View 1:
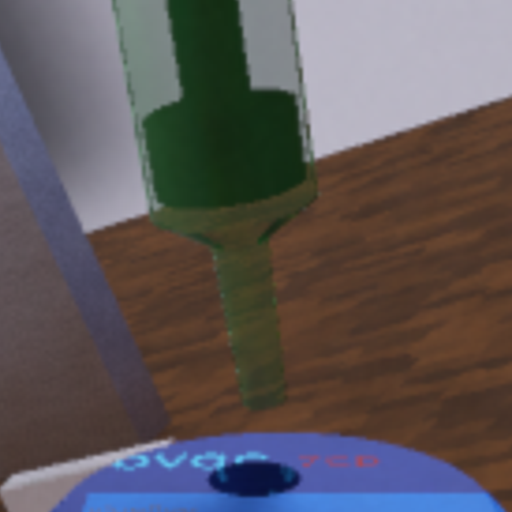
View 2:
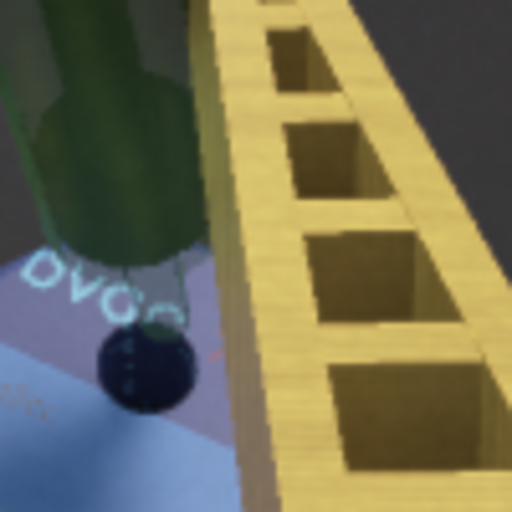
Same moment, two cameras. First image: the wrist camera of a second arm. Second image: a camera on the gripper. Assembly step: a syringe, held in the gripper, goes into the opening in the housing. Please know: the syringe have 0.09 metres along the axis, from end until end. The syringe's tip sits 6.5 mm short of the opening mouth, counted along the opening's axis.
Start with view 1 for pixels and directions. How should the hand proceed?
Tilt the syringe's back end 7 deg right and 3 deg away from the camera, pivoting on its leading end. Then guide it straight in.
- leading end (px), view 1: [264, 400]
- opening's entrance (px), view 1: [254, 478]
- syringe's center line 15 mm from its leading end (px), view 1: [237, 228]
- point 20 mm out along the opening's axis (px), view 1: [250, 246]
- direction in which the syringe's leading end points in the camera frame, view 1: [0.15, 0.89, 0.43]
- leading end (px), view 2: [165, 318]
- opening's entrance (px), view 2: [147, 366]
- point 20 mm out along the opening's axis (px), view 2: [149, 236]
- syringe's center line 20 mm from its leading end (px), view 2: [129, 180]
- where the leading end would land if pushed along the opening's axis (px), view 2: [164, 359]
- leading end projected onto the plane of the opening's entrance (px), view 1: [266, 473]
